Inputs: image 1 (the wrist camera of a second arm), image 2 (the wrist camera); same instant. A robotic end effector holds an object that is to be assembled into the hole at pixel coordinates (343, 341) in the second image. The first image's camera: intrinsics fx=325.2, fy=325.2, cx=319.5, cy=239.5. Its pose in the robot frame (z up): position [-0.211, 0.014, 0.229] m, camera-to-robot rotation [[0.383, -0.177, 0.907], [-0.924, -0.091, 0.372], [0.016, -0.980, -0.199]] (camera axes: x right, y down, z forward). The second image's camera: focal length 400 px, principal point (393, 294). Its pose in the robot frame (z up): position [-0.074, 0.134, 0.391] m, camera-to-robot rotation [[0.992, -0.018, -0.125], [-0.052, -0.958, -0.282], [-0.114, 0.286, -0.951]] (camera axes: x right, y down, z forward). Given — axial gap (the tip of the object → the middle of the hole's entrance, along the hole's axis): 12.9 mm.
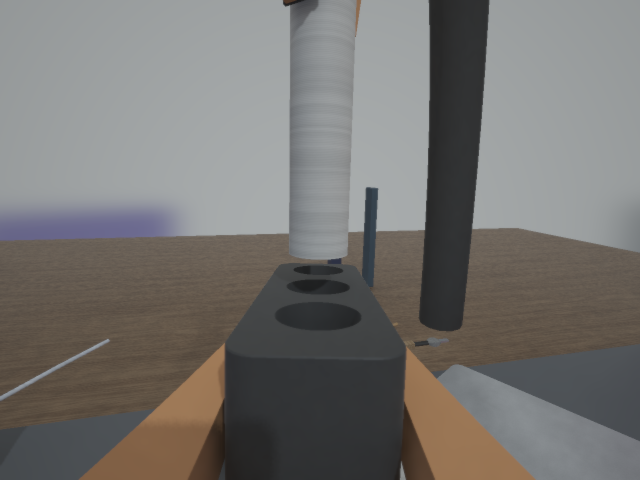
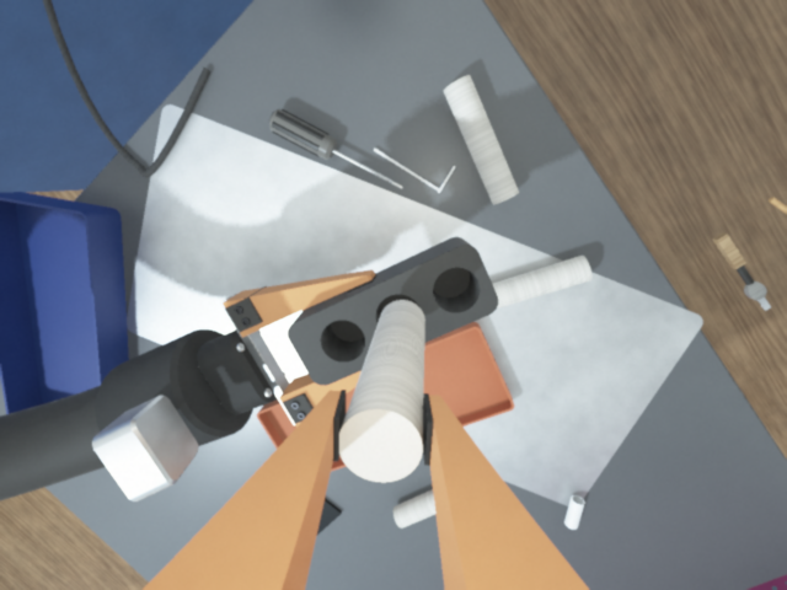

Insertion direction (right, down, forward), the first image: [-0.02, 1.00, 0.10]
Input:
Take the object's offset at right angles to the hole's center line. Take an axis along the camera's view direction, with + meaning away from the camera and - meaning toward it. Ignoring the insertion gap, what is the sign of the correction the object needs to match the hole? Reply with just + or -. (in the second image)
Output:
+
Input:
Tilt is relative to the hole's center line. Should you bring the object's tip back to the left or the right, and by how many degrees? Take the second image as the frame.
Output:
The left, 3°
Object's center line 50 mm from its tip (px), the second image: (394, 364)
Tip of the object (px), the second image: (402, 321)
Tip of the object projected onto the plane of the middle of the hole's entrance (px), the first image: (317, 284)
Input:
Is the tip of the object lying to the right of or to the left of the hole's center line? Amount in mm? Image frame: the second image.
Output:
Right, 28.9 mm
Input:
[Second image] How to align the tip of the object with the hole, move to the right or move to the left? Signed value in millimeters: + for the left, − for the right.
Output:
28.9
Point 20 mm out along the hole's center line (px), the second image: (337, 355)
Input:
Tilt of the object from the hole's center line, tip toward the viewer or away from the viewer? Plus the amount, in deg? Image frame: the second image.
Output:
Toward, 2°
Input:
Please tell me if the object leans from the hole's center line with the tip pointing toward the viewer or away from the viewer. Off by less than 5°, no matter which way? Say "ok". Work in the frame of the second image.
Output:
ok
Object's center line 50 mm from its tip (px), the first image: (320, 121)
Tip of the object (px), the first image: (318, 253)
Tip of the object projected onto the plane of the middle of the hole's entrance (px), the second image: (402, 314)
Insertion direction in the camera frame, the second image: [0.02, -0.25, 0.97]
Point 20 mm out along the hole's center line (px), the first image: (319, 245)
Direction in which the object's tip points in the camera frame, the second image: [0.08, -0.28, 0.96]
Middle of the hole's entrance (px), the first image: (318, 314)
